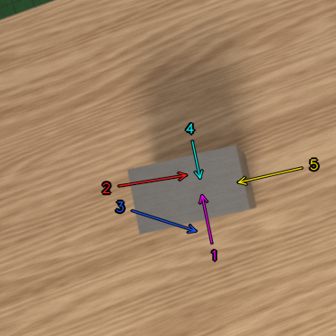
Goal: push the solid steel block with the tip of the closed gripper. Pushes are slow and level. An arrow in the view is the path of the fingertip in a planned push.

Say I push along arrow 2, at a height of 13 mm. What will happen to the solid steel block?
It slides, and turns clockwise by about 15° (seen from above).
